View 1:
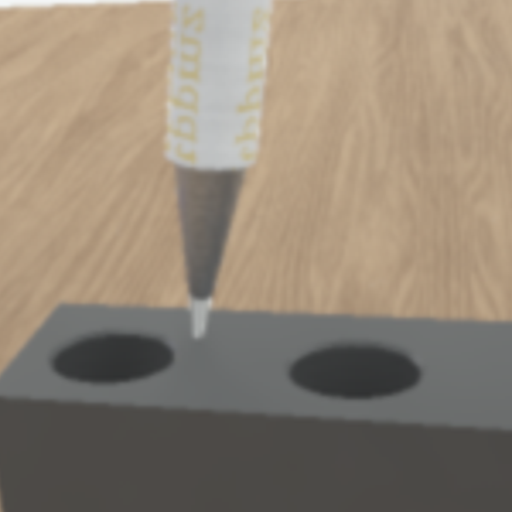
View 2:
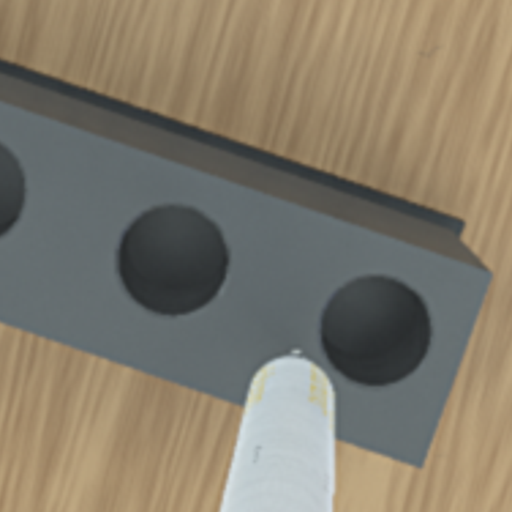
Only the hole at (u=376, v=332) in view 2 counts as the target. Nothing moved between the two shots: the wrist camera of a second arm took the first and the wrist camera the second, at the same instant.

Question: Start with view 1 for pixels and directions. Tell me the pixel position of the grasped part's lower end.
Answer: x=197, y=336
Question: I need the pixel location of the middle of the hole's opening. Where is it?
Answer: x=113, y=354
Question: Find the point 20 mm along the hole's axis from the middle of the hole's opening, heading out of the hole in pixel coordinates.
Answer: x=103, y=229
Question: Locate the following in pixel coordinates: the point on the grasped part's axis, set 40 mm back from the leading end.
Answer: x=217, y=68
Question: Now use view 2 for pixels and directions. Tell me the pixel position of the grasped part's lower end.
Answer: x=297, y=353
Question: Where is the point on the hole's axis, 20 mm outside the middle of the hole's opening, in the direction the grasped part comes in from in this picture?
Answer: x=391, y=364
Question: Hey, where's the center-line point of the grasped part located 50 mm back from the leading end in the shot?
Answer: x=285, y=444
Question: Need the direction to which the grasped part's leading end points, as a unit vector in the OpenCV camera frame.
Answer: [0.11, -0.04, 0.99]
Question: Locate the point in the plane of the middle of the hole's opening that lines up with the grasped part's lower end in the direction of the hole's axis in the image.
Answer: x=297, y=353
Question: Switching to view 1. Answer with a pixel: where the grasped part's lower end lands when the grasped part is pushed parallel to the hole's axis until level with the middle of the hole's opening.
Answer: x=197, y=338
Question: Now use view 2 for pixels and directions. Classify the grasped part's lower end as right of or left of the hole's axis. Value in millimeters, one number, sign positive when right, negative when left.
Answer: -14.9
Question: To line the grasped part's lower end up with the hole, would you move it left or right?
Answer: right
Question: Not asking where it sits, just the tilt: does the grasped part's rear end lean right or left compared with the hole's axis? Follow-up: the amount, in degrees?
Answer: left, 5 degrees
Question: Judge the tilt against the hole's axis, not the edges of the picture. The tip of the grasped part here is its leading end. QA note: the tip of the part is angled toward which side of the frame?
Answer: Right
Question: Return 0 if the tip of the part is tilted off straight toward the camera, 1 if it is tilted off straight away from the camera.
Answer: 1
